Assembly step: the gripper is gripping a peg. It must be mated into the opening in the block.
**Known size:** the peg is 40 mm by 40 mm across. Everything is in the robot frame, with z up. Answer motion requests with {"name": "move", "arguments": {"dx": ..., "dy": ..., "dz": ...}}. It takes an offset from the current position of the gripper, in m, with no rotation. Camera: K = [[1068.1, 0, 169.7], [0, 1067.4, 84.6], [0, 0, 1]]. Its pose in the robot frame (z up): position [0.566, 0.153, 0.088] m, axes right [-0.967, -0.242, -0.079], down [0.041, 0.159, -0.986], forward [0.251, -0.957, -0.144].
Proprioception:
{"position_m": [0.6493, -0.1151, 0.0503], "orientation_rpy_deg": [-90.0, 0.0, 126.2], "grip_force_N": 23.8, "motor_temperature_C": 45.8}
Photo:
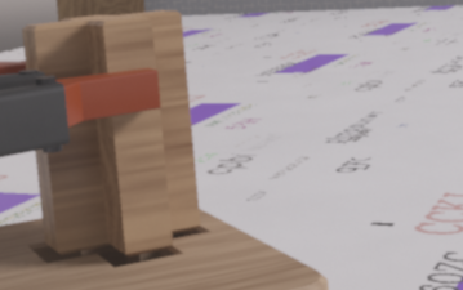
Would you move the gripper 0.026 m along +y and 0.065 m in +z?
{"name": "move", "arguments": {"dx": 0.0000, "dy": 0.0260, "dz": 0.0650}}

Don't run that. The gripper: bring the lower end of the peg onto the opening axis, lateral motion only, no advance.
{"name": "move", "arguments": {"dx": 0.0019, "dy": -0.0018, "dz": 0.0000}}
